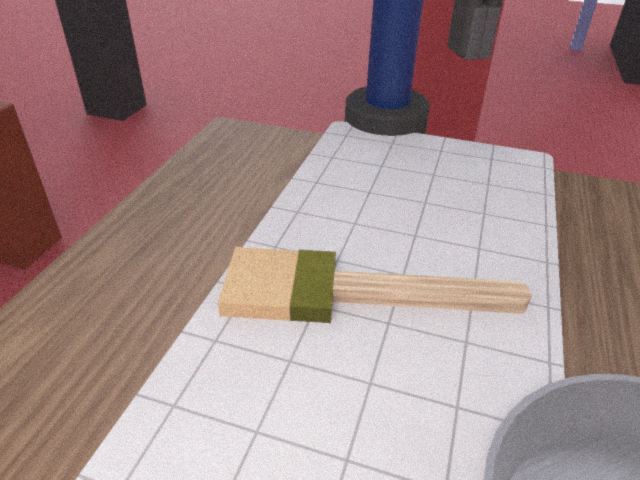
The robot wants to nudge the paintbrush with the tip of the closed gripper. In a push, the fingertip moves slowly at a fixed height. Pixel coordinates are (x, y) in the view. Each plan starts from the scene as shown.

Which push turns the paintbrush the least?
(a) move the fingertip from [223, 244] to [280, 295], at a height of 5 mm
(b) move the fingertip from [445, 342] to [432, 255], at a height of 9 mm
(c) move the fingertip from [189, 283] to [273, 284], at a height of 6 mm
(c)

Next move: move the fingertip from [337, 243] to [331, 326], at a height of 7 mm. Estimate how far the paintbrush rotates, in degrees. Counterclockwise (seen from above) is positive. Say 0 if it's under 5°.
31

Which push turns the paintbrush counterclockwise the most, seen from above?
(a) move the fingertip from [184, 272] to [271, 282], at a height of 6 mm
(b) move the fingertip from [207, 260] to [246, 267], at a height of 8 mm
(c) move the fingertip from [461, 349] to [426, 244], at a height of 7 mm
(c)

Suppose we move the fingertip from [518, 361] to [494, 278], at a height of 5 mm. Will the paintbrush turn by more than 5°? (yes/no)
yes

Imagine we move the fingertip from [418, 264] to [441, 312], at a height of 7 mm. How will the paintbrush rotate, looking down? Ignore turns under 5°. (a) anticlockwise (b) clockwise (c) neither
b

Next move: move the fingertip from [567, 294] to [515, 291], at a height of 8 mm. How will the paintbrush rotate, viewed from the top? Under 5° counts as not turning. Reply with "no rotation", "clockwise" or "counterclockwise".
no rotation

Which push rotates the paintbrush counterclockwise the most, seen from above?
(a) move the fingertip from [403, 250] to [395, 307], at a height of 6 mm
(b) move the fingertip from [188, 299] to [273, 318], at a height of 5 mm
(b)
